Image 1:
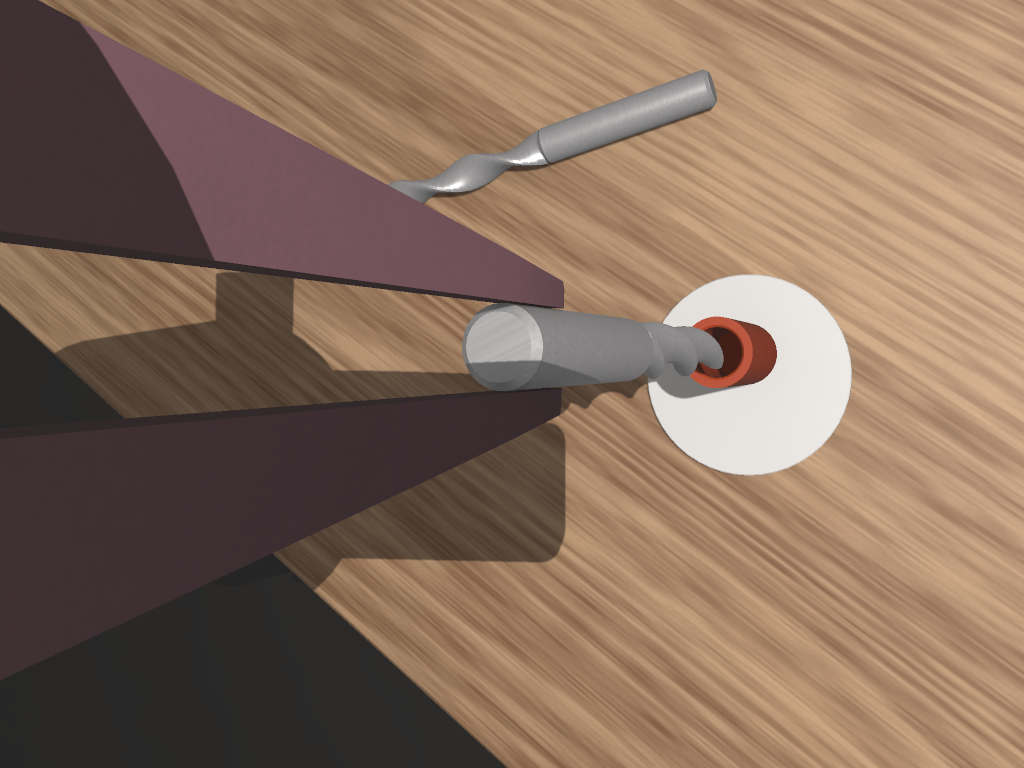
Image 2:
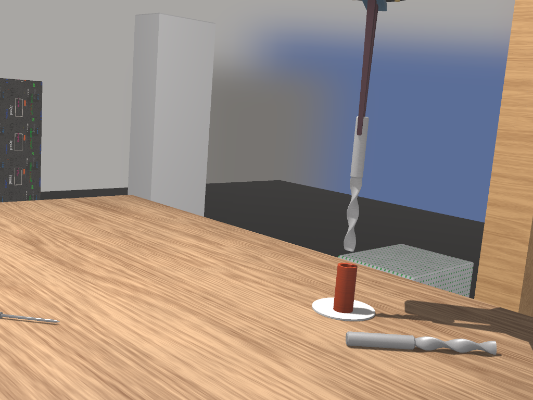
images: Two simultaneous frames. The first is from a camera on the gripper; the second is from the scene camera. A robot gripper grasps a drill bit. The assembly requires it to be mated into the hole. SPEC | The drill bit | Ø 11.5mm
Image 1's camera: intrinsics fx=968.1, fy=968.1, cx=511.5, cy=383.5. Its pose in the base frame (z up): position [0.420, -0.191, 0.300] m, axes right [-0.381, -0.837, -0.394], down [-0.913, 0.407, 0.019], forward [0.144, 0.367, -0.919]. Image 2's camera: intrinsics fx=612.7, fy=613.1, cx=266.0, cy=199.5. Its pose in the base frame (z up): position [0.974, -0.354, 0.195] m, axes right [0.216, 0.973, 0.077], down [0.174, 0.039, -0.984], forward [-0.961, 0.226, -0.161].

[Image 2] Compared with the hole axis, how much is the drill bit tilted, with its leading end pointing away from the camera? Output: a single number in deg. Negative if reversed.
-0.4
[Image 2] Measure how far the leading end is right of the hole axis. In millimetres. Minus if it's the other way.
0.0
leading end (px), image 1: (704, 351)
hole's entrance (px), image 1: (716, 352)
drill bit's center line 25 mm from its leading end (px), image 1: (680, 351)
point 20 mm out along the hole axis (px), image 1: (699, 351)
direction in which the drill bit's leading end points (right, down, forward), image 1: [0.39, -0.03, 0.92]
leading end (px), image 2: (349, 250)
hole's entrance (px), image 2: (347, 265)
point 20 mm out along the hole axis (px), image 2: (349, 244)
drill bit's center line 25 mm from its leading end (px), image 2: (351, 224)
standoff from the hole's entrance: 14.8 mm
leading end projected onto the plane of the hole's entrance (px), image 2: (347, 265)
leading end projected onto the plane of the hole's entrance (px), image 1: (716, 352)
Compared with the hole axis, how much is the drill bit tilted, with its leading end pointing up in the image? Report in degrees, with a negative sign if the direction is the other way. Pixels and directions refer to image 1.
+0.4
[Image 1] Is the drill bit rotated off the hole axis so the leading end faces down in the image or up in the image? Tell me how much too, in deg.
0.4 degrees up
